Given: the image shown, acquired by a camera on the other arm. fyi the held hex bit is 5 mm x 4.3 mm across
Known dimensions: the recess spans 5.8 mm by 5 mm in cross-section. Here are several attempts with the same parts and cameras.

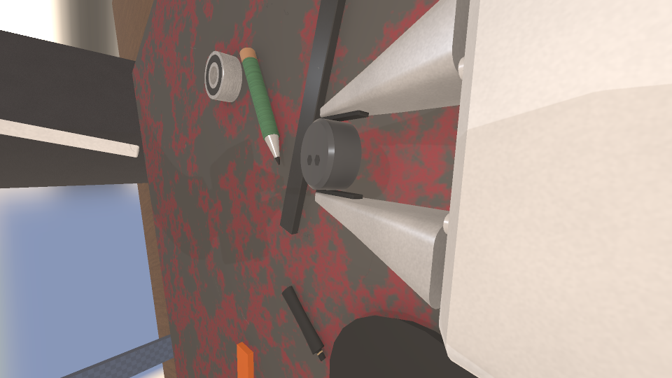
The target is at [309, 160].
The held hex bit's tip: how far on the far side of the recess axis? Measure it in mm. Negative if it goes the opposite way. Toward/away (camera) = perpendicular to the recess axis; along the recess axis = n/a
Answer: 2.2
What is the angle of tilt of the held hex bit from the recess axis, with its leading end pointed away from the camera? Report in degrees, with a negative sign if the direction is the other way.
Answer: 0
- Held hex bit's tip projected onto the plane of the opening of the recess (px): [307, 163]
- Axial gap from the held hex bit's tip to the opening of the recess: 67.6 mm

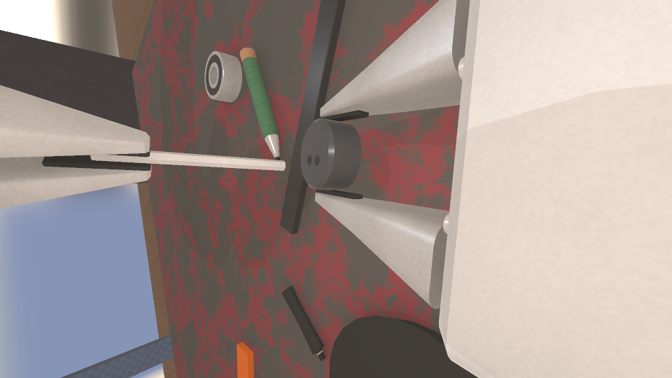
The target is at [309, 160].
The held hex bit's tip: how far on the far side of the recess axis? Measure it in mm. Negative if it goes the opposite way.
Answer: 4.5
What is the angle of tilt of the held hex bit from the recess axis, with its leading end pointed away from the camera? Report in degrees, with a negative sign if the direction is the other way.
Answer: 0
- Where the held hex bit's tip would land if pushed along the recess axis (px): [305, 167]
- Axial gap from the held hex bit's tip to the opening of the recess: 11.0 mm

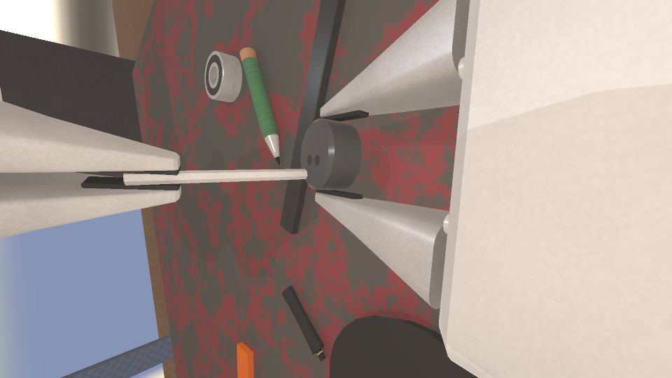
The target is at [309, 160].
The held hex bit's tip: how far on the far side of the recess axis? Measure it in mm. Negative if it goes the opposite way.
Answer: 0.1
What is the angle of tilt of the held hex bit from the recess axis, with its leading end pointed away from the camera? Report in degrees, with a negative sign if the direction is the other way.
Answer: 0
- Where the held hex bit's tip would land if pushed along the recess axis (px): [308, 174]
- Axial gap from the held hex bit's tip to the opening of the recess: 1.4 mm

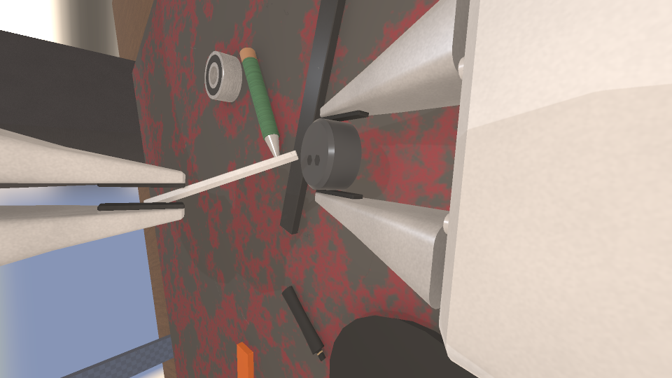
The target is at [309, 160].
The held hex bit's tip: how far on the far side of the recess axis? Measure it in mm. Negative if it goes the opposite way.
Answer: -2.0
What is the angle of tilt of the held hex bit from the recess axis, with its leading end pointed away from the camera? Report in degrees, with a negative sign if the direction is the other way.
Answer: -23
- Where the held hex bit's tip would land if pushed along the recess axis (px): [311, 155]
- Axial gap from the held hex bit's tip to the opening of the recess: 7.4 mm

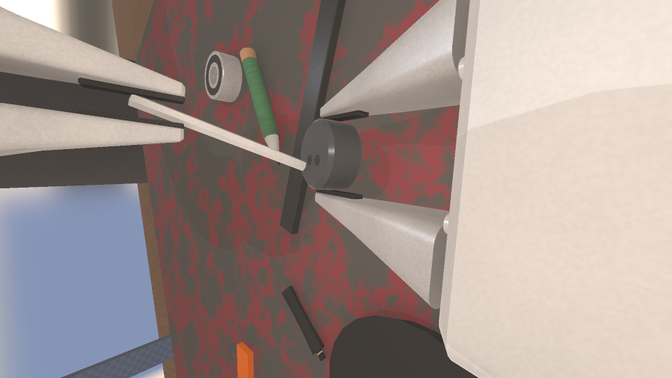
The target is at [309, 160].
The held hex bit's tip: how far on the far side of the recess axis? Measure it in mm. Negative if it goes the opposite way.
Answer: 0.1
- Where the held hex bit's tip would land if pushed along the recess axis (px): [308, 166]
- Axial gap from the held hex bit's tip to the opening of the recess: 2.5 mm

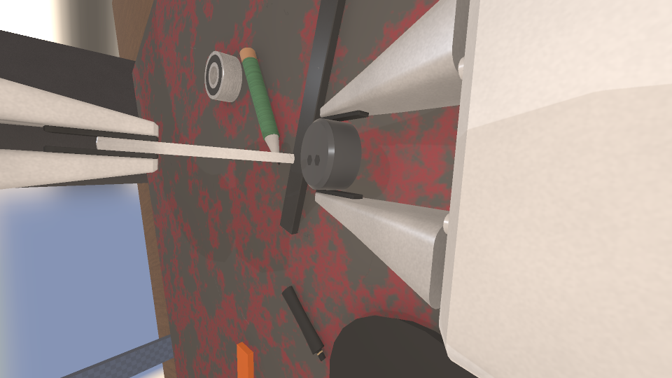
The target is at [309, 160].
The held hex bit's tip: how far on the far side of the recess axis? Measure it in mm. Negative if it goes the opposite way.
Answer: 0.0
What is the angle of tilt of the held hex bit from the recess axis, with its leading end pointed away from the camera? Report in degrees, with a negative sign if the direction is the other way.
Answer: 0
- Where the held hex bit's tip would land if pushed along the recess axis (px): [309, 160]
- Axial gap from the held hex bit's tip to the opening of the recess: 8.4 mm

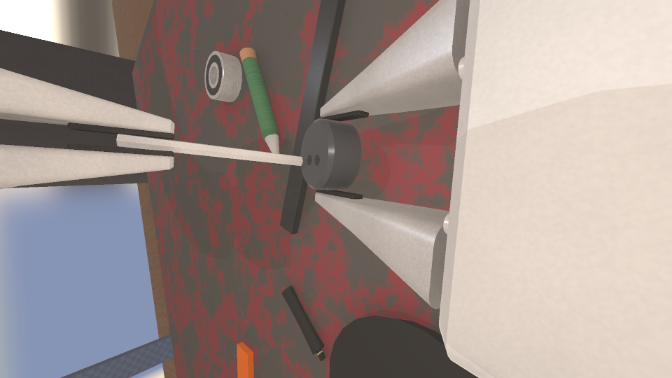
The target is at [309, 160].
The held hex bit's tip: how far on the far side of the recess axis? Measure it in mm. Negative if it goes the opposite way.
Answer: 2.0
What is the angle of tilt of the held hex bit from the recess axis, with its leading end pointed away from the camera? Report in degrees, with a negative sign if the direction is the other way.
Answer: 1
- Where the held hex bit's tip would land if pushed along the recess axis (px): [307, 161]
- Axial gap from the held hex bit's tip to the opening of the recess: 3.4 mm

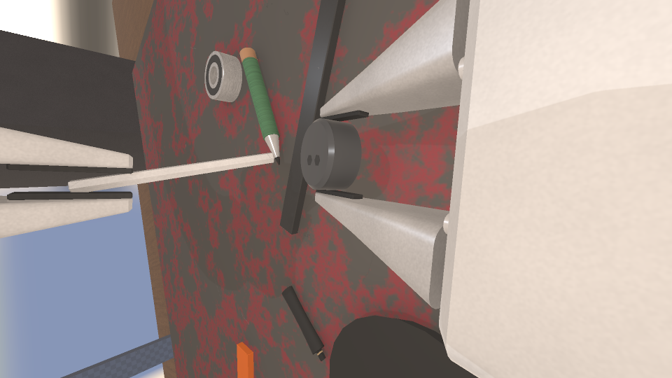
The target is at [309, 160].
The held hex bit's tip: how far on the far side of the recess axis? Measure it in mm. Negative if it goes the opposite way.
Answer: 2.6
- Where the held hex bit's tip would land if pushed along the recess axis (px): [307, 160]
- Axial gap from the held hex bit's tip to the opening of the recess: 17.4 mm
